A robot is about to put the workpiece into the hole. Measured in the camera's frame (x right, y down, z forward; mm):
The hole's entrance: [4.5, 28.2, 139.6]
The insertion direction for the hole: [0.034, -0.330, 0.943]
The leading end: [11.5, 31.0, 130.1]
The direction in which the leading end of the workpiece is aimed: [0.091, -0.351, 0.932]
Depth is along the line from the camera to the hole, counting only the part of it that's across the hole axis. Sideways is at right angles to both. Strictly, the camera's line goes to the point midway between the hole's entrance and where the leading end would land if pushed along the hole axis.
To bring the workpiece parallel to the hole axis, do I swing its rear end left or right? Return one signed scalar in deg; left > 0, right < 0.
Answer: -3
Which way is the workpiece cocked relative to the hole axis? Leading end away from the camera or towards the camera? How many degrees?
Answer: 1° towards
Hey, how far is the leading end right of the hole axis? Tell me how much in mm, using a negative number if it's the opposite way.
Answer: 7.3
